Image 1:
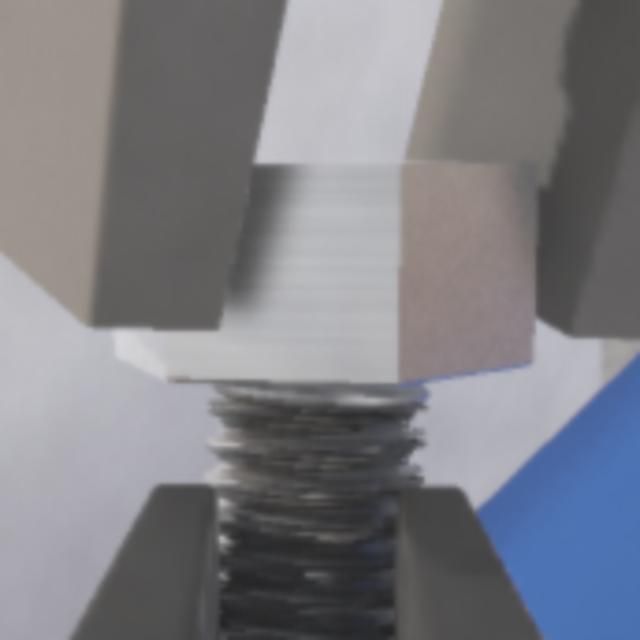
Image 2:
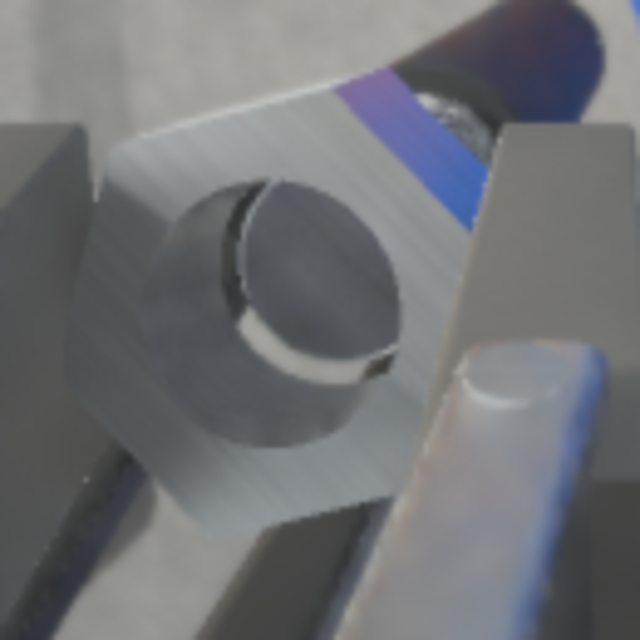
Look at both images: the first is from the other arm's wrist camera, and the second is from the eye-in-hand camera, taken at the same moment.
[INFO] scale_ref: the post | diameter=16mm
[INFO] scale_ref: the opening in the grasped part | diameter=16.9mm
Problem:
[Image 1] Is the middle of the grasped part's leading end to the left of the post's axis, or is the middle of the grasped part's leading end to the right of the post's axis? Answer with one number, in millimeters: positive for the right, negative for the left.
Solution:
0
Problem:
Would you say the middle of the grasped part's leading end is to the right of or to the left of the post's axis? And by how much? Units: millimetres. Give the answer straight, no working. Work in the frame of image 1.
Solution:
0 mm
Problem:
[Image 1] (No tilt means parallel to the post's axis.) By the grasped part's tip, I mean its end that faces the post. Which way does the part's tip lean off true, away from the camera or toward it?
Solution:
Away
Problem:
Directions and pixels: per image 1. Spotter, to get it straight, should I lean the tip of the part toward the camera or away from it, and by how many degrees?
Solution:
Toward the camera, 2.1°
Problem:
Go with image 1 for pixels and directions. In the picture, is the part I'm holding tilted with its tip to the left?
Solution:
No
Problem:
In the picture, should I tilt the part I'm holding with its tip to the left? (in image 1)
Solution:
Yes
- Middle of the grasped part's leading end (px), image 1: [318, 362]
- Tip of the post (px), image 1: [319, 378]
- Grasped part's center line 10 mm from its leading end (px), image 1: [319, 216]
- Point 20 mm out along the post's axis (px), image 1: [338, 86]
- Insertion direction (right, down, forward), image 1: [-0.06, 0.99, 0.13]
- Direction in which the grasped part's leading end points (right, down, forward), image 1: [0.00, 0.99, 0.16]
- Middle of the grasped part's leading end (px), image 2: [334, 264]
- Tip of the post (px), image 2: [342, 258]
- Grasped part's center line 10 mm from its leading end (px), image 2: [288, 299]
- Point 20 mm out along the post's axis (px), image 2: [267, 335]
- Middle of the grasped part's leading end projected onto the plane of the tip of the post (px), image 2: [338, 261]
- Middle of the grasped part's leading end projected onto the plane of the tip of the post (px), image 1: [317, 378]
